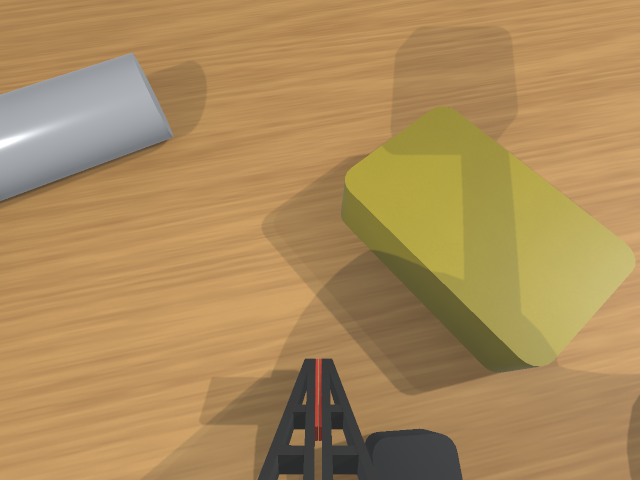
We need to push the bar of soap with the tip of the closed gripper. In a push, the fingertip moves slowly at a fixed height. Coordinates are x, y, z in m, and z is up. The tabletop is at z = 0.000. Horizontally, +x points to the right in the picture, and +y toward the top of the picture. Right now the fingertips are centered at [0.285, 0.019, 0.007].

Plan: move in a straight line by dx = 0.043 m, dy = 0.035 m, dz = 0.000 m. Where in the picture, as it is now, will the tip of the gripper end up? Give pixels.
[436, 264]

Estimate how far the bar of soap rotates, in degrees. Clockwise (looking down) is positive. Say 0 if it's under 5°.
0

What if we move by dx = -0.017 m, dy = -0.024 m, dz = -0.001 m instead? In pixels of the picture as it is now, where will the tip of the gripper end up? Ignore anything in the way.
[262, 449]

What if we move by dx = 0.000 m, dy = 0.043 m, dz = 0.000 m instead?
[318, 244]

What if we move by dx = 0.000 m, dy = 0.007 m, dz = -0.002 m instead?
[318, 343]

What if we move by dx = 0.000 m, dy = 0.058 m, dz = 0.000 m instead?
[318, 208]

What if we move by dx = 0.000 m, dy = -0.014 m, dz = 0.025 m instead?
[318, 416]
